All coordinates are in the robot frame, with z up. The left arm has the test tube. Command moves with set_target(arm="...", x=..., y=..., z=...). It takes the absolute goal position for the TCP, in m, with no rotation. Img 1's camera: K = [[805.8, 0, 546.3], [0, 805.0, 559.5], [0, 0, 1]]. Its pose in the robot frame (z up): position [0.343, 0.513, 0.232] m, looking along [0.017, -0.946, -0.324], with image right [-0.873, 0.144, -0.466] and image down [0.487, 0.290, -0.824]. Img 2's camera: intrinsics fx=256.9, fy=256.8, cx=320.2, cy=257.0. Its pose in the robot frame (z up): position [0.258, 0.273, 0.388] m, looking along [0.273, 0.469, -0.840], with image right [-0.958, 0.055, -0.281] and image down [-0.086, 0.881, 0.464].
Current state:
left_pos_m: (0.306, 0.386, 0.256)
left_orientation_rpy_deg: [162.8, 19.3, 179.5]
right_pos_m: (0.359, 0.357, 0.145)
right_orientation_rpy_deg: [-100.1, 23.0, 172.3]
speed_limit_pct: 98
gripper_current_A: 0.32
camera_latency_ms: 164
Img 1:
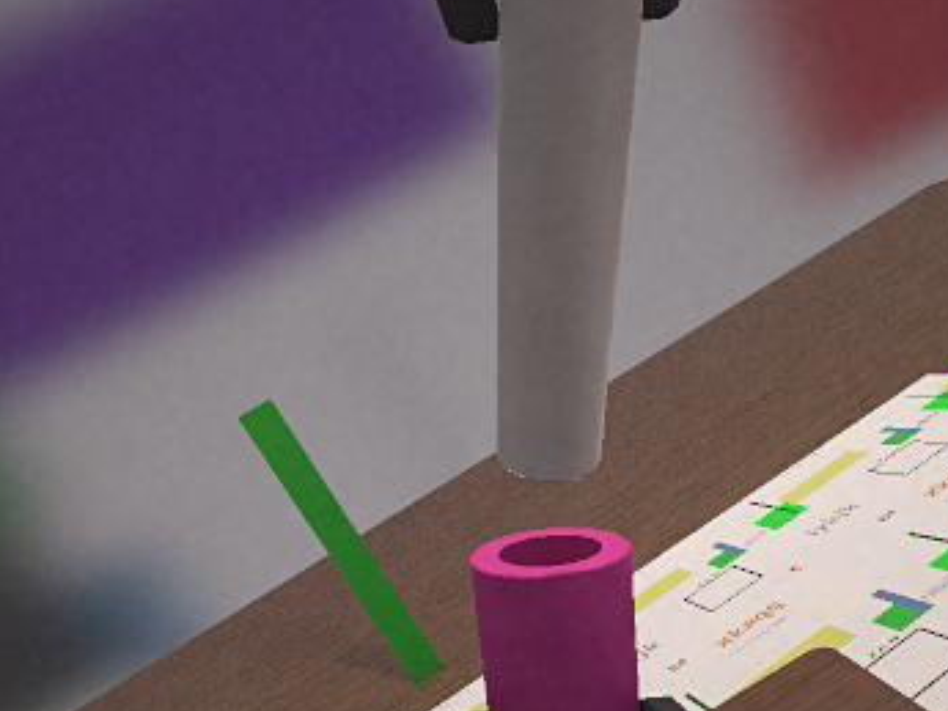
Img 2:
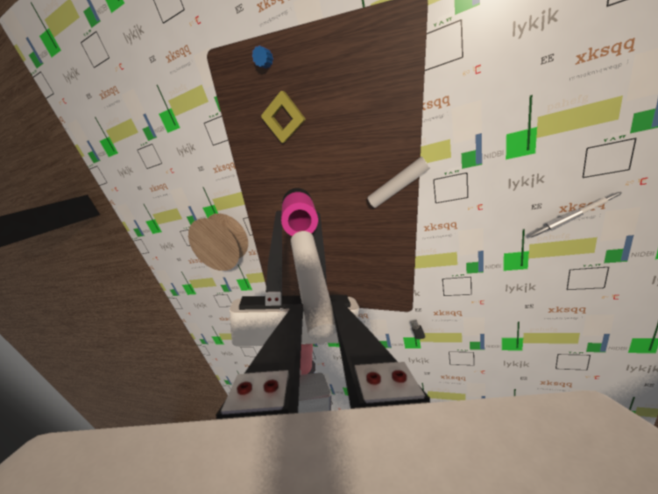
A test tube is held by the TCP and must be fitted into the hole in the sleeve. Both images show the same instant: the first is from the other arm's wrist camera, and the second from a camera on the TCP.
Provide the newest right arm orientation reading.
[-100.1, 23.0, 172.3]
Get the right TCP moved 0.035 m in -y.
set_target(arm="right", x=0.359, y=0.322, z=0.145)
